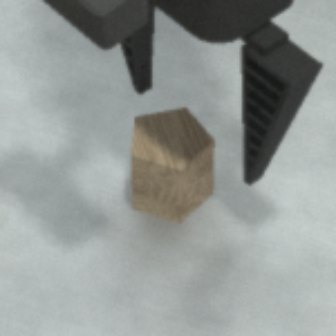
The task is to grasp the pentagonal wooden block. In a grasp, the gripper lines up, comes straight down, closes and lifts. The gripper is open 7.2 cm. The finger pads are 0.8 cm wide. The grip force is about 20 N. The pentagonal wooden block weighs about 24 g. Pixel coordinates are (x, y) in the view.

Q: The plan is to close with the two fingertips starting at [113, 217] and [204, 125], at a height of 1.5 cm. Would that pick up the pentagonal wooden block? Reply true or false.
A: true
